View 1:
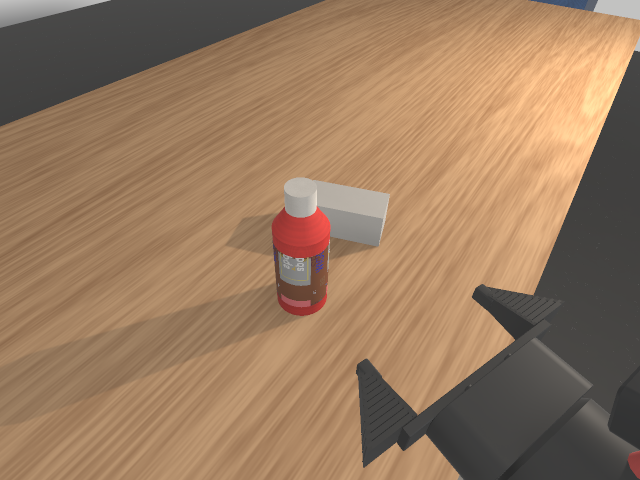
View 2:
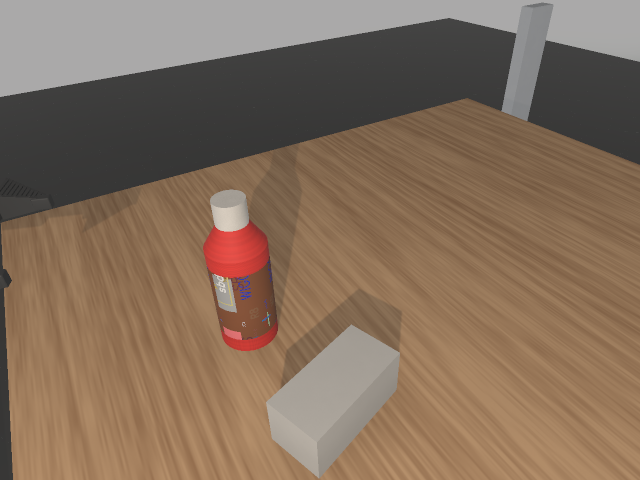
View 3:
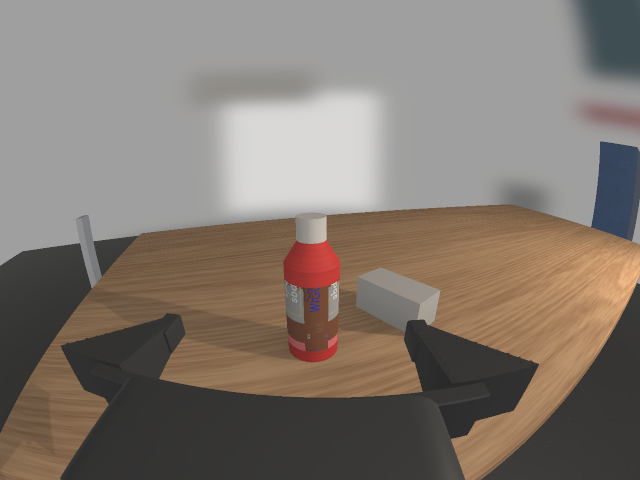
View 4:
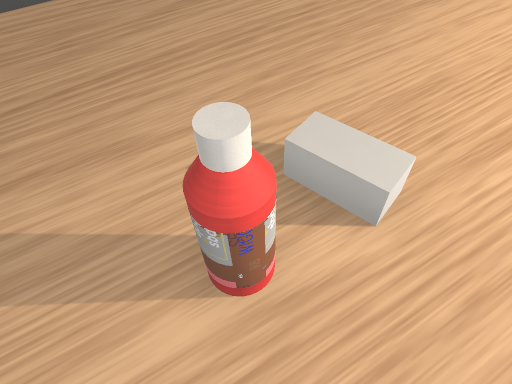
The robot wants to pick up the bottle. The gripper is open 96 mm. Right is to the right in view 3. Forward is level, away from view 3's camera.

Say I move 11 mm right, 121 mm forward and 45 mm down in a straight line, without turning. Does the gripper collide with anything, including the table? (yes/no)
no
